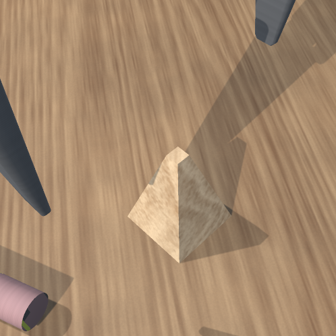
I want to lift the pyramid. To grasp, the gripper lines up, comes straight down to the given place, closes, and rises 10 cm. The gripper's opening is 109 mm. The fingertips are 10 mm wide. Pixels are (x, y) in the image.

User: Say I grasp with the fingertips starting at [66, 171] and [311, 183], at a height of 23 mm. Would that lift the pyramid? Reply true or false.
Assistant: false
